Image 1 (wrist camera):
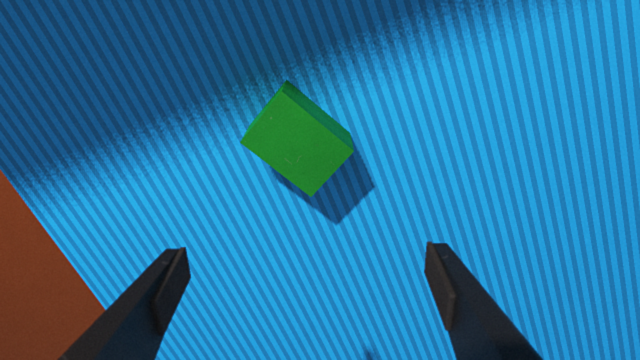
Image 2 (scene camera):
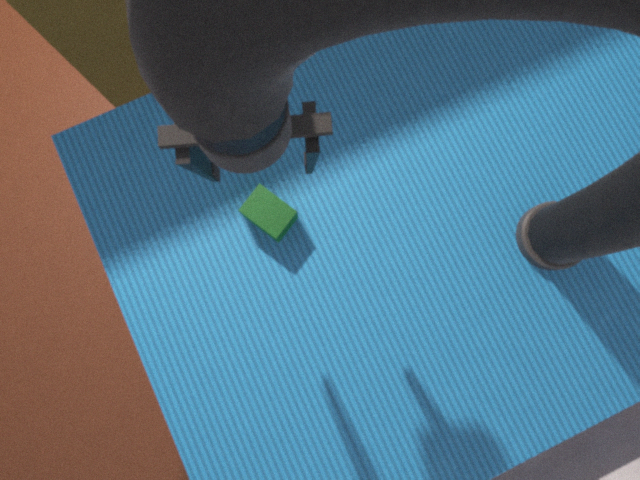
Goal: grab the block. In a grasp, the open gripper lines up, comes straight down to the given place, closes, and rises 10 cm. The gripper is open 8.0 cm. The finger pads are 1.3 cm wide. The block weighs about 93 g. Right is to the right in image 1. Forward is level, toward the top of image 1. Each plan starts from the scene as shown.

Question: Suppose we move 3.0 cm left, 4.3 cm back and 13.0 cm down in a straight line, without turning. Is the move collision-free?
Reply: Yes.

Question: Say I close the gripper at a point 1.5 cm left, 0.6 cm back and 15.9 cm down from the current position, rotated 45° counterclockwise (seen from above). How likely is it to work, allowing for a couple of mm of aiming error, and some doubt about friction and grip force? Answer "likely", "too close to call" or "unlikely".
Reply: likely

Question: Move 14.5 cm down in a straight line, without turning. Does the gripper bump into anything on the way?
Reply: Yes.

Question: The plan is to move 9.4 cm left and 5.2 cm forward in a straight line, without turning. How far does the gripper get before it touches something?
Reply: All the way

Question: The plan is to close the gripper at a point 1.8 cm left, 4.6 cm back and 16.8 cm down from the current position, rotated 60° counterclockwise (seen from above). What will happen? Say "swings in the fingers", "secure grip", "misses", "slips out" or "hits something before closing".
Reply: hits something before closing

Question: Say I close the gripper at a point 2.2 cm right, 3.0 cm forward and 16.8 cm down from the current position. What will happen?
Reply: A finger hits the block on the way in.
